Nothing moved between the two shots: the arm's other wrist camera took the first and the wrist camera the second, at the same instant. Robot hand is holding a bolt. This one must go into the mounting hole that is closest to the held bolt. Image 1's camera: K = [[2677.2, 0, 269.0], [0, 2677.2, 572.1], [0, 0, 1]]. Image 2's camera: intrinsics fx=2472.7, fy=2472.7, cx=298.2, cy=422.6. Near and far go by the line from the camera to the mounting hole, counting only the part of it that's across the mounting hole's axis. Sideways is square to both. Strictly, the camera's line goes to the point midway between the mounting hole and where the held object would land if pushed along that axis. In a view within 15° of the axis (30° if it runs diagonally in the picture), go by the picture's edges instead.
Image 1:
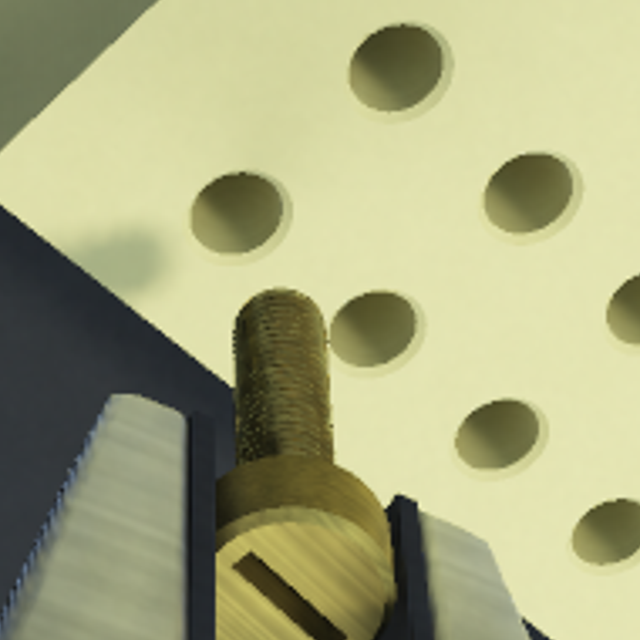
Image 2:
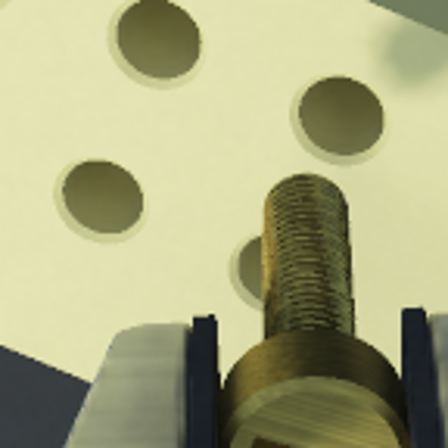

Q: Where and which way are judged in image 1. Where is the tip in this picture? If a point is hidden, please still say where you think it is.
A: [279, 327]

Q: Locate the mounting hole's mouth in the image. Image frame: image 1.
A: [238, 218]

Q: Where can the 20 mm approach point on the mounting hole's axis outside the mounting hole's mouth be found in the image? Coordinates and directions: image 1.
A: [304, 387]

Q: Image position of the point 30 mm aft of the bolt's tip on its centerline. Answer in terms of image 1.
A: [290, 592]

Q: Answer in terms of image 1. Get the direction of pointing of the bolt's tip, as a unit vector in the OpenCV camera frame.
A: [-0.02, -0.55, 0.83]

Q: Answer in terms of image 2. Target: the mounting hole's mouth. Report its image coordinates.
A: [340, 119]

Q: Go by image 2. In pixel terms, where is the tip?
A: [305, 208]

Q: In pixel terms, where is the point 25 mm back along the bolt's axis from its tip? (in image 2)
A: [312, 408]

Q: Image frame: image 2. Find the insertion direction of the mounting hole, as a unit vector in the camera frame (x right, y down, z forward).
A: [0.21, -0.55, 0.81]

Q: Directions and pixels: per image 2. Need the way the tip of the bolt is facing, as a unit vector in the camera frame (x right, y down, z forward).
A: [-0.02, -0.55, 0.83]

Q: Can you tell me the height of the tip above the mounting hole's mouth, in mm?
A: 13 mm

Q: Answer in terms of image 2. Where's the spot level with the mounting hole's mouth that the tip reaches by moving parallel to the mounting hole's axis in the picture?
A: [342, 121]

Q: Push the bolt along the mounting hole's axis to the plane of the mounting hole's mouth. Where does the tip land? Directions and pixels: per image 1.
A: [236, 216]

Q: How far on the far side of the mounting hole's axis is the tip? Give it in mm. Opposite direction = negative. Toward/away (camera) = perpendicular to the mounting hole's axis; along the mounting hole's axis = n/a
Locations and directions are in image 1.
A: 0

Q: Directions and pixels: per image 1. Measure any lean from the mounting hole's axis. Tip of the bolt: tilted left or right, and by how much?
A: Right by 9.0°

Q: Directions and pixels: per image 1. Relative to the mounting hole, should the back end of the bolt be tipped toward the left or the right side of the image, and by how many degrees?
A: Toward the right side, 9.0 degrees

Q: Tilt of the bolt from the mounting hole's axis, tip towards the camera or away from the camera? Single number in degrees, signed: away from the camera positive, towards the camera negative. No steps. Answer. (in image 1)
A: 9.0

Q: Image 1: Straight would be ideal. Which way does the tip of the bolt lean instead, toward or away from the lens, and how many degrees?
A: Away from the lens, 9.0°

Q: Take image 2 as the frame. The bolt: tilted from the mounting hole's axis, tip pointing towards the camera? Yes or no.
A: no

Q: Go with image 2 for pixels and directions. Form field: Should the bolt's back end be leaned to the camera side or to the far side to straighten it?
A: The back end should be leaned 4.7° to the far side.
